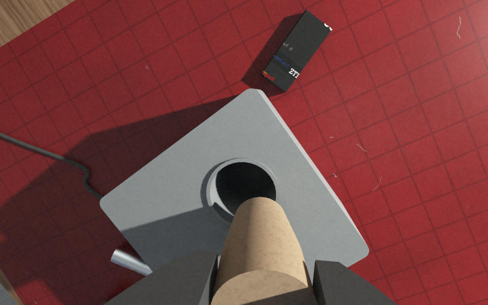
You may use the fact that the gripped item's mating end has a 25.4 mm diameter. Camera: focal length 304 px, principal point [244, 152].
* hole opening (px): [242, 194]
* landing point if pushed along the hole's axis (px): [260, 216]
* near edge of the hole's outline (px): [248, 162]
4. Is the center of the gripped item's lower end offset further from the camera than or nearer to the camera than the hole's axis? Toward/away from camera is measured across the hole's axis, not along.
further
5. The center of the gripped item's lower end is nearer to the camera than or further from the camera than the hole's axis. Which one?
further
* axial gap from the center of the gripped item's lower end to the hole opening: 3 mm
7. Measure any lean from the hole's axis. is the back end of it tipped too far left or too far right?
right
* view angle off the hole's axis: 20°
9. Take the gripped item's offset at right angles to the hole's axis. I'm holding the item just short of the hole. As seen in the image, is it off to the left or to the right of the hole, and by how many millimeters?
To the right, 9 mm
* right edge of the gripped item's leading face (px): [284, 224]
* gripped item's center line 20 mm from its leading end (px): [261, 253]
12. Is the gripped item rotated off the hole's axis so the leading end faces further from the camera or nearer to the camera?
nearer
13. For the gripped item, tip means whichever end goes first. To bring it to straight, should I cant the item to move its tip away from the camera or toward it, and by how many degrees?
Tip away from the camera, 7°
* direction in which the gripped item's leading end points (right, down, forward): [0.03, -0.32, 0.95]
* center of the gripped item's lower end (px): [259, 219]
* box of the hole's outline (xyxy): [209, 162, 276, 225]
